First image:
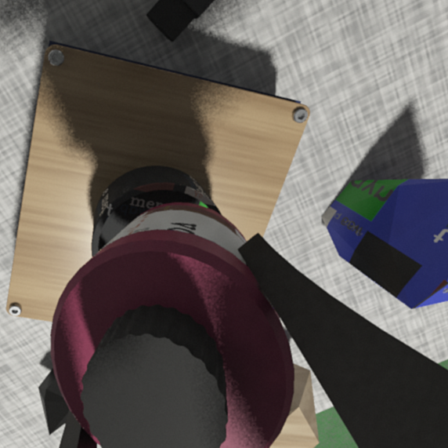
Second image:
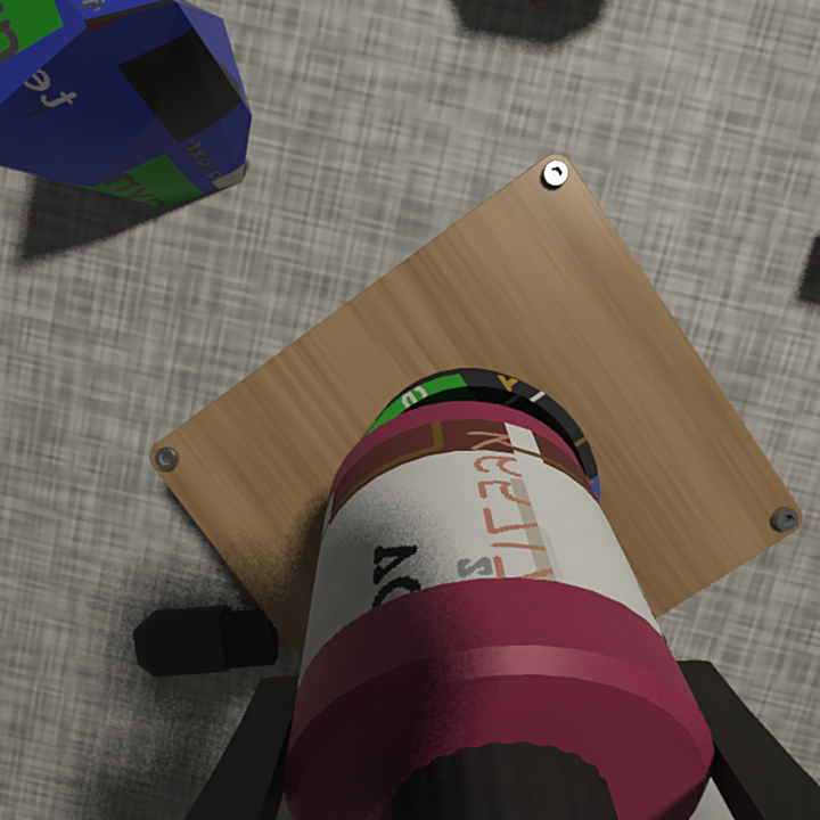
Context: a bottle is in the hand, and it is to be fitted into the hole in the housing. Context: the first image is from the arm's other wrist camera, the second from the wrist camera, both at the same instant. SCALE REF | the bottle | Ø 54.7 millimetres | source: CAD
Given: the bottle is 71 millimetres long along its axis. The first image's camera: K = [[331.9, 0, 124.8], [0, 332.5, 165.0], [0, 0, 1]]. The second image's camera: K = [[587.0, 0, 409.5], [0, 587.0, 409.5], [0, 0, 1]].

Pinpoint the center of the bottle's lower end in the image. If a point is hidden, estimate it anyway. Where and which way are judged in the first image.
(182, 271)
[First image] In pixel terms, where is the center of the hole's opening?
(160, 248)
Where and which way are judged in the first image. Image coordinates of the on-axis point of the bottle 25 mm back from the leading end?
(175, 298)
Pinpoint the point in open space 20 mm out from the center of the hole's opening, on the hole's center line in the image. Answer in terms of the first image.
(167, 275)
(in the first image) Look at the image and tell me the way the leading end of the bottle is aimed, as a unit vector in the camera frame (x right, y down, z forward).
[0.25, -0.04, 0.97]
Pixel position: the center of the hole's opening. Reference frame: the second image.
(473, 498)
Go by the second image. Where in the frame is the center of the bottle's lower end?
(456, 509)
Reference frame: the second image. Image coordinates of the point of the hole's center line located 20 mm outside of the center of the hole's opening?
(480, 523)
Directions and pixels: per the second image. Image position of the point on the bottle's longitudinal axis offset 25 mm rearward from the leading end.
(469, 598)
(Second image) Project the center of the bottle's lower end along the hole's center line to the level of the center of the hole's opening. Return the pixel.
(453, 486)
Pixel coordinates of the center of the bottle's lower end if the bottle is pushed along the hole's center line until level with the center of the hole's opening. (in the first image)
(173, 245)
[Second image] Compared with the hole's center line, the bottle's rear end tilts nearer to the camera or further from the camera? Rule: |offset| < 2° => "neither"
Further
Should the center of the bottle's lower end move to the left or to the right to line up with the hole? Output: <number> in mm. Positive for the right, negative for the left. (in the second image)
4.4
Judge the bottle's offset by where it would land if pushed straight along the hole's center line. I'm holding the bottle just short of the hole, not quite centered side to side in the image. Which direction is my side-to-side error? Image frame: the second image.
Leftward.
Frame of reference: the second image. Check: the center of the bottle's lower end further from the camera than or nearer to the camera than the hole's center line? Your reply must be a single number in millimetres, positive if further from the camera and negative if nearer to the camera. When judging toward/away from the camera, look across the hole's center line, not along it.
-3.9
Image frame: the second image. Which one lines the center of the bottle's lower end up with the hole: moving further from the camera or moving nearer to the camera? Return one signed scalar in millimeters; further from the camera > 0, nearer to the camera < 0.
3.9
